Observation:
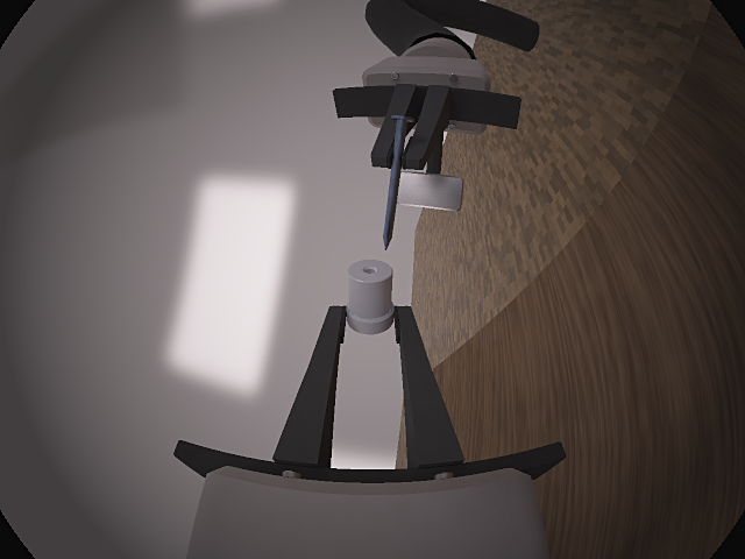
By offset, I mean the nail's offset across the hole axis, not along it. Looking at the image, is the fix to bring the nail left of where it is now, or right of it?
The fix is to bring it left.
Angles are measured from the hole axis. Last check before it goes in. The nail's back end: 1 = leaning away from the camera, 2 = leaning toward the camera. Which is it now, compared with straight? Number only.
1
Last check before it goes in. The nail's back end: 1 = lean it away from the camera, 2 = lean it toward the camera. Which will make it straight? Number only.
2
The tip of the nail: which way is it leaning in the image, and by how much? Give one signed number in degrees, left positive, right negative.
5.9°
